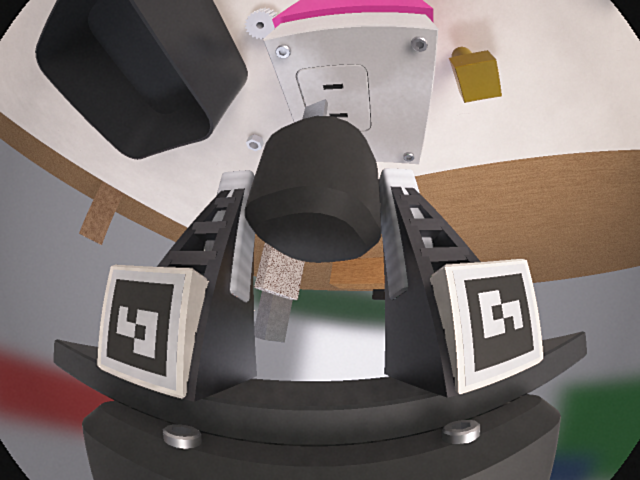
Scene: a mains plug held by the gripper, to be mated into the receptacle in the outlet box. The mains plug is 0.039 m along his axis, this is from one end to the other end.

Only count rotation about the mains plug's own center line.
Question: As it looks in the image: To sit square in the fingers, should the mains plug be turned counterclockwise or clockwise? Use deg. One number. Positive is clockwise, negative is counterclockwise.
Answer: 28
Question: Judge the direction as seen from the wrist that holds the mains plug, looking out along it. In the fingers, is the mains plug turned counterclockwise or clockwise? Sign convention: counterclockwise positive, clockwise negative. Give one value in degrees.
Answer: 28
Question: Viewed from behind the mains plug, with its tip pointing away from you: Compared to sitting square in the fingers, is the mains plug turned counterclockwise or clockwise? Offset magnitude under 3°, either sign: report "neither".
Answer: Counterclockwise
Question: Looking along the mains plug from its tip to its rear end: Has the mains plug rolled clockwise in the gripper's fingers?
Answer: Yes
